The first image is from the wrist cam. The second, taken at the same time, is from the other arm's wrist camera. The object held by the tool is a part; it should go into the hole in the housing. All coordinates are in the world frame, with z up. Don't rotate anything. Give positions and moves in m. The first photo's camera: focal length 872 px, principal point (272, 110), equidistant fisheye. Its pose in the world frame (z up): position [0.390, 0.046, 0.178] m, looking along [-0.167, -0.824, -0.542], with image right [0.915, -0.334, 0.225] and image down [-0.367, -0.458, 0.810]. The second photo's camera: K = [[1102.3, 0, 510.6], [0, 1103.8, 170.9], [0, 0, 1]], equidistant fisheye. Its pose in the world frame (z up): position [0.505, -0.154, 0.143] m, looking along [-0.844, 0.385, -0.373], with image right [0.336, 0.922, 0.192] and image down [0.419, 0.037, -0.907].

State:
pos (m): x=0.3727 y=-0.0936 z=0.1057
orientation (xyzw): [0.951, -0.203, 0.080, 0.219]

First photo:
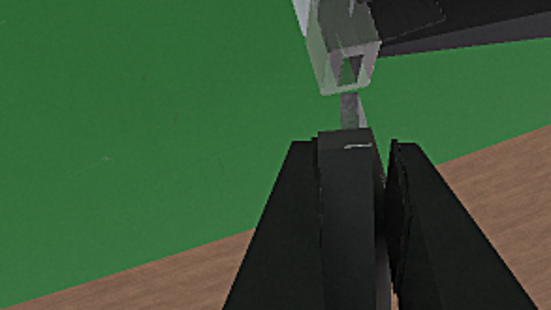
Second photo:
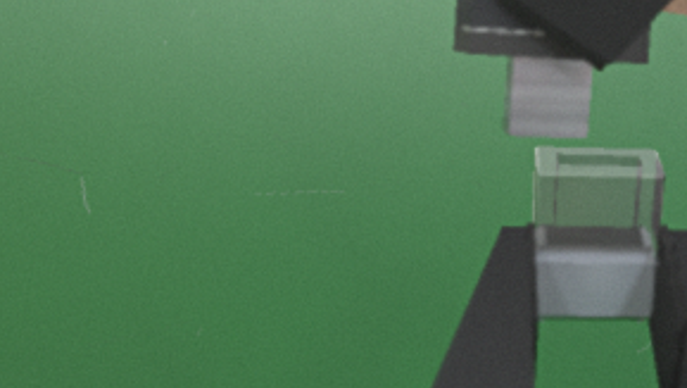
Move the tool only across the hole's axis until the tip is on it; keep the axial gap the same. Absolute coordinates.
x=0.3748 y=-0.0863 z=0.1070
